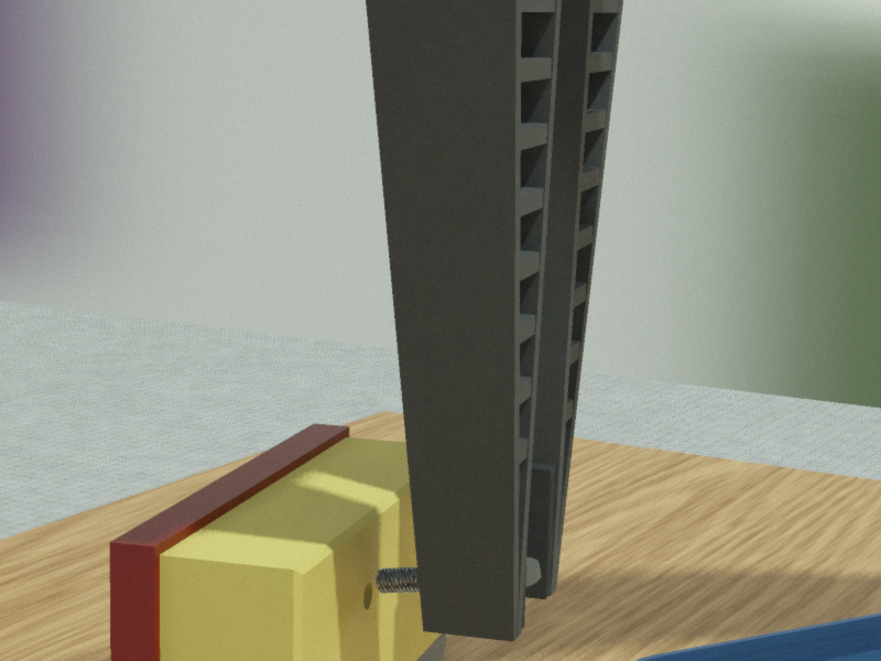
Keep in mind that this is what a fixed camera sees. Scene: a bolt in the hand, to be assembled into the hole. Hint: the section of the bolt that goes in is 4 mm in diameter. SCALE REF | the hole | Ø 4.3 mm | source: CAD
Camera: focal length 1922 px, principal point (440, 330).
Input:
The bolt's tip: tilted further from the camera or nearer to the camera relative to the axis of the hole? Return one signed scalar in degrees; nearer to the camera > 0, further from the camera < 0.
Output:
-10

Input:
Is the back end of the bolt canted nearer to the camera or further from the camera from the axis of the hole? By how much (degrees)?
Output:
Nearer, 10°

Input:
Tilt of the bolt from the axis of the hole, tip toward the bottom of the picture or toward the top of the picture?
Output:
Down

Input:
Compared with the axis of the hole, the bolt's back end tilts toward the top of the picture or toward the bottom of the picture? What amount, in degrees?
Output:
Up, 7°

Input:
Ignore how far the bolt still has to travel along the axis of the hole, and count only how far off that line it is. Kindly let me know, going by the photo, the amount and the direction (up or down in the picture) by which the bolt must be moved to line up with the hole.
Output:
Down, 3 mm

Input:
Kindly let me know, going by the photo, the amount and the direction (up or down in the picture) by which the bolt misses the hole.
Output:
Up, 3 mm

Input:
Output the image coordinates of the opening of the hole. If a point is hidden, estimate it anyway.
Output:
(368, 595)

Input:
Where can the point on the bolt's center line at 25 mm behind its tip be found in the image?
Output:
(531, 575)

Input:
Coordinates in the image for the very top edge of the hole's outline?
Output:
(369, 582)

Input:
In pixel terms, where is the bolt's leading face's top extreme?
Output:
(380, 567)

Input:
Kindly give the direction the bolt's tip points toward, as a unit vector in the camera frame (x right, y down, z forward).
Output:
[-0.91, 0.09, 0.41]

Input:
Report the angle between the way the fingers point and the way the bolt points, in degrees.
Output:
80°

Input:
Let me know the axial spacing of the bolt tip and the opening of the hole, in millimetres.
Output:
2 mm

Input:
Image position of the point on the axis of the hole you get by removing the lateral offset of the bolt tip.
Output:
(378, 597)

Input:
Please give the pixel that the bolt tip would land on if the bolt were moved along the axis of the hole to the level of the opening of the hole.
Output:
(370, 579)
